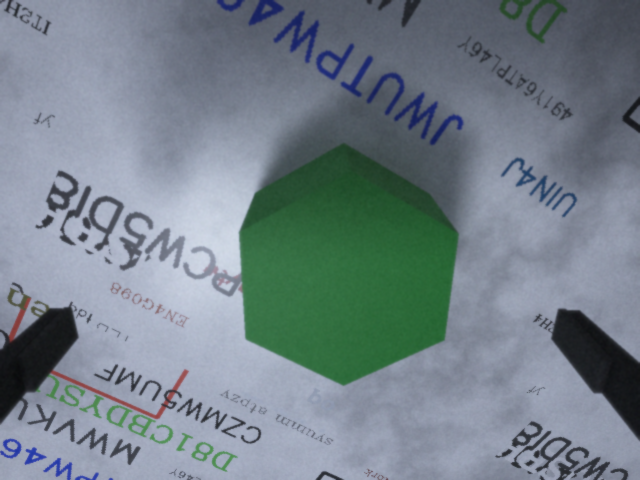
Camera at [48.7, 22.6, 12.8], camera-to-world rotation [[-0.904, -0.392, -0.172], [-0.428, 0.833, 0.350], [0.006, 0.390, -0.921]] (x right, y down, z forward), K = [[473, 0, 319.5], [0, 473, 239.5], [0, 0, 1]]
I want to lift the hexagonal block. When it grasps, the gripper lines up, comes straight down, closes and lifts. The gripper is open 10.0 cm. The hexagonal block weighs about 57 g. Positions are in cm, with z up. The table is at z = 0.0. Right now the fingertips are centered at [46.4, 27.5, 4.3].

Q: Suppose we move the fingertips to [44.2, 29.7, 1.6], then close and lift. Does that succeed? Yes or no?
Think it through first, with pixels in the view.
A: Open fingertips: [178, 353] and [526, 354]
Their height above the table: 1.6 cm
Way in: clear.
The fingers overlap it by 1.4 cm from their tips.
They only catch its edge, so the first finger pushes it aside.
Answer: No

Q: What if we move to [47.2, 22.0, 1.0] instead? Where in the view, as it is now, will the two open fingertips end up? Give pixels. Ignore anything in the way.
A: [170, 43] and [602, 46]

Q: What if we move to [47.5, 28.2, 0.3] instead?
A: [100, 250] and [445, 252]

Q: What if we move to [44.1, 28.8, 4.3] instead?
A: [163, 400] and [603, 401]

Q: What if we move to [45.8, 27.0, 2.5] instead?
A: [144, 273] and [555, 274]
